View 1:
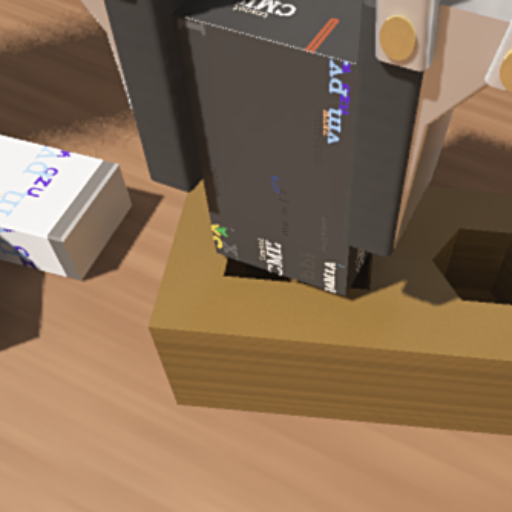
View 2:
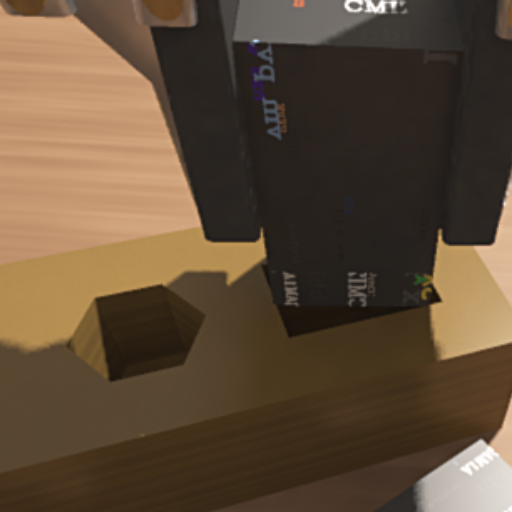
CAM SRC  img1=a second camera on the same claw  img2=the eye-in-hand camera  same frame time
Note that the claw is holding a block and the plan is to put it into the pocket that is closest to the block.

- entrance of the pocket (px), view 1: [302, 247]
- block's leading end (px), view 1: [298, 244]
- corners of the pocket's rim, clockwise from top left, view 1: [238, 208], [374, 221], [370, 290], [223, 276]
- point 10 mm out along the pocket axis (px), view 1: [301, 209]
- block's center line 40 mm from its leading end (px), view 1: [293, 35]
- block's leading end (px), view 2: [351, 270]
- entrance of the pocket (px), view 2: [350, 283]
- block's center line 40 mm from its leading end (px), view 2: [349, 39]
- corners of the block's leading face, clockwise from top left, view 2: [278, 236], [422, 239], [429, 306], [273, 304]
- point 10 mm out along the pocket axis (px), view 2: [349, 239]
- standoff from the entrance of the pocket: 2 mm
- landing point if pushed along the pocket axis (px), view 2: [351, 278]
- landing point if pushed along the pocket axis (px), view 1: [298, 251]

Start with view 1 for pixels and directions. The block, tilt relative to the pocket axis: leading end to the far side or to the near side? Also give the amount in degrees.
near side, 1°

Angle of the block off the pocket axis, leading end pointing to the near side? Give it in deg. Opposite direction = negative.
+1

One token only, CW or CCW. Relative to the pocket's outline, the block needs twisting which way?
CCW

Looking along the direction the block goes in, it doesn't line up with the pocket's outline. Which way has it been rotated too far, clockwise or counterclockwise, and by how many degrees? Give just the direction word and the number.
clockwise 18

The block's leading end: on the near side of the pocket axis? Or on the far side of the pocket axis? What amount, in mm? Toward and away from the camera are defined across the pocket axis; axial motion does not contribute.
near side, 1 mm
